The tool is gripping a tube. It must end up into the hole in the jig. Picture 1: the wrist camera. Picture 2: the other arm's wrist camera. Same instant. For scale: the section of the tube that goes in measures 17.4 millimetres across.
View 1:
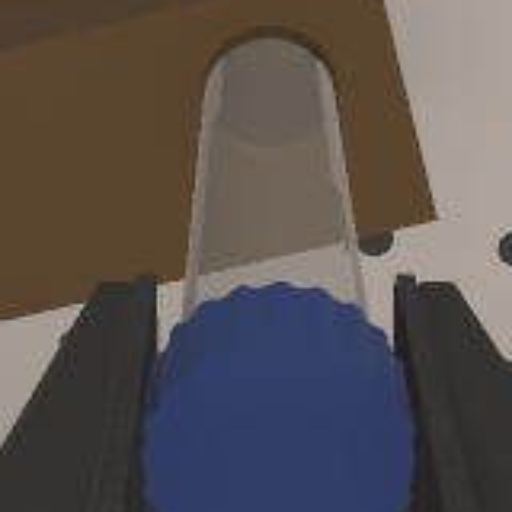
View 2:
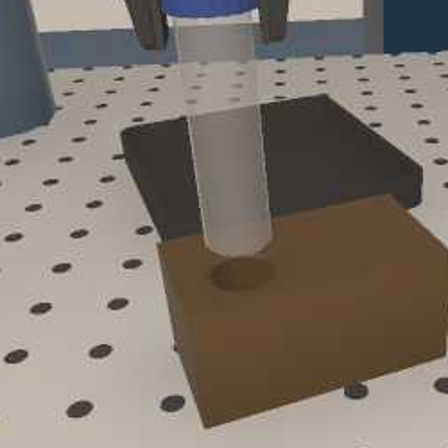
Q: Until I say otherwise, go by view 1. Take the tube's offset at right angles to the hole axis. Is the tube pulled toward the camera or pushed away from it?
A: pulled
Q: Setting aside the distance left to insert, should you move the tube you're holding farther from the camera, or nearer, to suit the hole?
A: Farther
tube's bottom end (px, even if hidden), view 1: (269, 96)
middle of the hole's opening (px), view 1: (270, 92)
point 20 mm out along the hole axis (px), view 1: (271, 156)
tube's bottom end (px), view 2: (238, 241)
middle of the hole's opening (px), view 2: (242, 270)
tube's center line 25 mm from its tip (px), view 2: (228, 153)
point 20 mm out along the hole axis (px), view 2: (234, 206)
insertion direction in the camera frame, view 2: [0.03, 0.86, 0.51]
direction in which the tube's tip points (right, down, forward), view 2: [0.03, 0.86, 0.51]
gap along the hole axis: 12.1 mm
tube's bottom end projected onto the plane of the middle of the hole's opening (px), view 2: (243, 279)
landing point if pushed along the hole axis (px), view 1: (268, 61)
